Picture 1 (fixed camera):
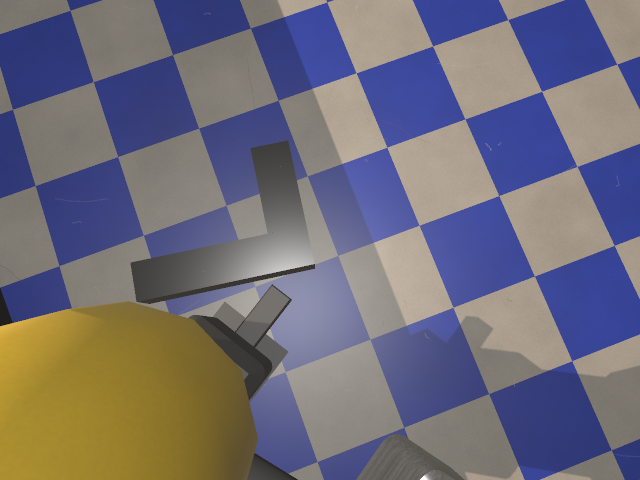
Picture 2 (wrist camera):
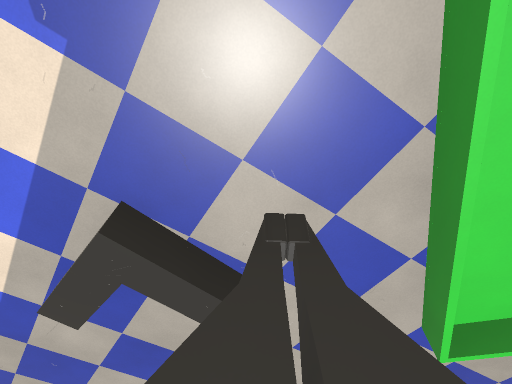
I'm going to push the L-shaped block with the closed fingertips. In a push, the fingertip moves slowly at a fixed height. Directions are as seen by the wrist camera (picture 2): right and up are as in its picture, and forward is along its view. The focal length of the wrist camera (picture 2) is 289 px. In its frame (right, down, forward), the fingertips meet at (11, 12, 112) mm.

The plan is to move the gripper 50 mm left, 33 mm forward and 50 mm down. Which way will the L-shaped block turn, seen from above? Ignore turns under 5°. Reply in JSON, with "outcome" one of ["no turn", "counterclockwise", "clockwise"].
{"outcome": "clockwise"}

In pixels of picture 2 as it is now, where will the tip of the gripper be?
(177, 314)

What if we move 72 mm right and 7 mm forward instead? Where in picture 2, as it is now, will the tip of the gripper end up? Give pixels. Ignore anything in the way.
(459, 220)

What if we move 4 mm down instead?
(284, 233)
